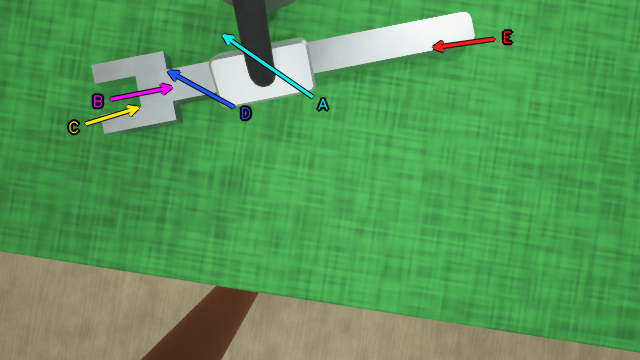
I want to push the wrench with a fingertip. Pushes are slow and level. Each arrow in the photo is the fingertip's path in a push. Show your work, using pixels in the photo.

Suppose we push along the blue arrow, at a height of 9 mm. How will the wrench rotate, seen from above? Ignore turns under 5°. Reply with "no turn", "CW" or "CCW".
Center of mass: [269, 69]
Path: [233, 106] to [169, 72]
Looking along the push, its line passes 40 mm left of the center of mass.
Pushing on the left turns it clockwise.
Answer: CW
